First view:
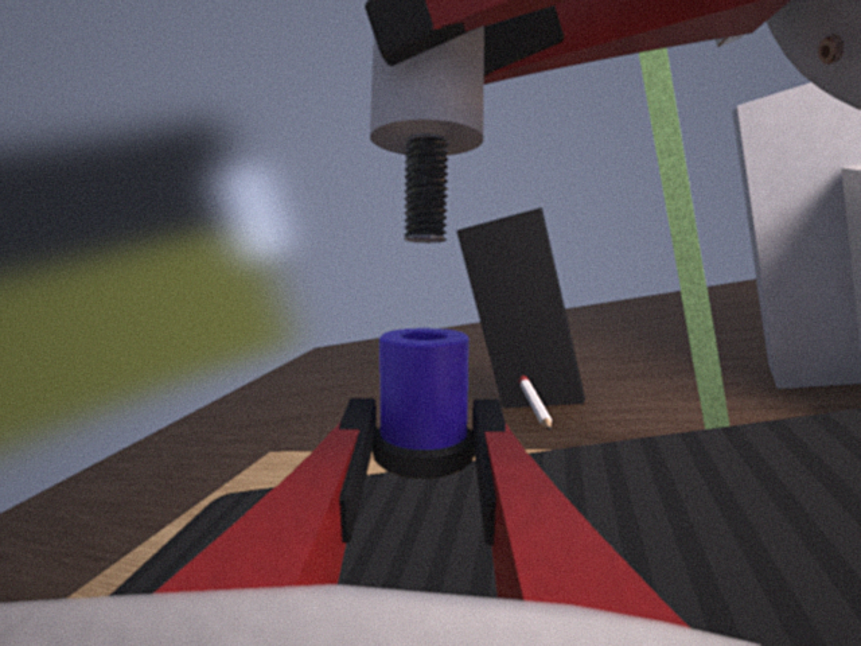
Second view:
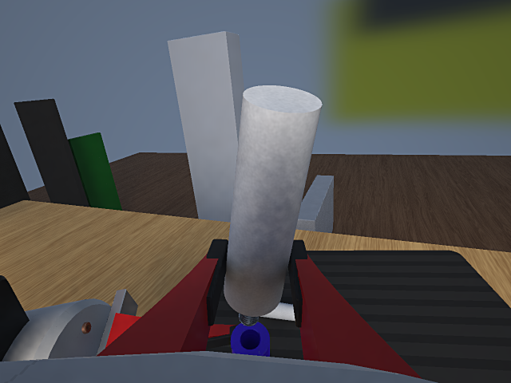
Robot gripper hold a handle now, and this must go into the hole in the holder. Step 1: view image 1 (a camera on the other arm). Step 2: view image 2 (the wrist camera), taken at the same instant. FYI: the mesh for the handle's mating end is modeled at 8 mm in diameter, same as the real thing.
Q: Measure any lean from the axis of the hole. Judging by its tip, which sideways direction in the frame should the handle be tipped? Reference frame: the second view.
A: Right

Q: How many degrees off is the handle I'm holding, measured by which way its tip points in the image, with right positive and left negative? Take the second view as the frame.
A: -7°
